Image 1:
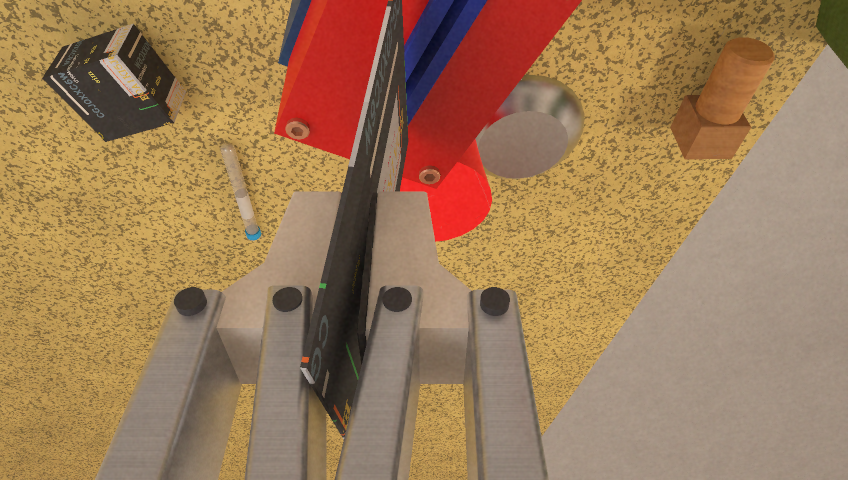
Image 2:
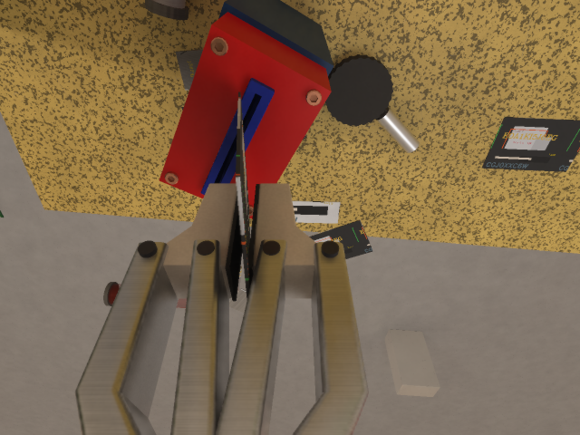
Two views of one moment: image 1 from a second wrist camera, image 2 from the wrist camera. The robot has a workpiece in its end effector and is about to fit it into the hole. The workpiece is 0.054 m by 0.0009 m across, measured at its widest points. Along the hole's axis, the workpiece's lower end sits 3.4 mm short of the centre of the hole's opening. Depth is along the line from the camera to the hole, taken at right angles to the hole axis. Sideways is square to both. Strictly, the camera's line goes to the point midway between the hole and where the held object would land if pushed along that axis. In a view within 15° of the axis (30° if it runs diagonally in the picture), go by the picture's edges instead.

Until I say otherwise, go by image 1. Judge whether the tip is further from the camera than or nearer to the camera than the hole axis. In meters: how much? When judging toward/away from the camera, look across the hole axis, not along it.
nearer, 0.0007 m
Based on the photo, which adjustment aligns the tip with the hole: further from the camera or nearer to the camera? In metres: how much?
further, 0.0007 m
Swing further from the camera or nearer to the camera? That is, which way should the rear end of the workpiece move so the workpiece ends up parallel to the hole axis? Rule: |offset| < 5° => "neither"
nearer
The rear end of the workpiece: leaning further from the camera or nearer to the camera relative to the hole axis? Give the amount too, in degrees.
further, 6.8°
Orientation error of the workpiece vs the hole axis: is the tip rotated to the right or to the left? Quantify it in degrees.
right, 8.5°
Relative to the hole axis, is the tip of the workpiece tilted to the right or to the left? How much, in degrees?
right, 8.5°
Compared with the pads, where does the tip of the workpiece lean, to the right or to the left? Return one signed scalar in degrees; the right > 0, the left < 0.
6.8
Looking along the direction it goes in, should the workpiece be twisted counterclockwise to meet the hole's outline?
No.
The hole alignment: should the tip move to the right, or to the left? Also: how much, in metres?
right, 0.0053 m
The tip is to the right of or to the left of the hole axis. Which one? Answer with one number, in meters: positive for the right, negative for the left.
-0.0053
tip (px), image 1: (403,68)
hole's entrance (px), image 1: (424,62)
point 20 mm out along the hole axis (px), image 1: (426,113)
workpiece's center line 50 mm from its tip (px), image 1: (369,239)
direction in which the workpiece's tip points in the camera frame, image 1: [0.12, -0.85, 0.51]
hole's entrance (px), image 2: (233,148)
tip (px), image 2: (244,153)
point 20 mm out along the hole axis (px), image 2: (226,170)
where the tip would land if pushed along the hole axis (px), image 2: (245,149)
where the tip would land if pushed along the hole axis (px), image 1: (403,60)
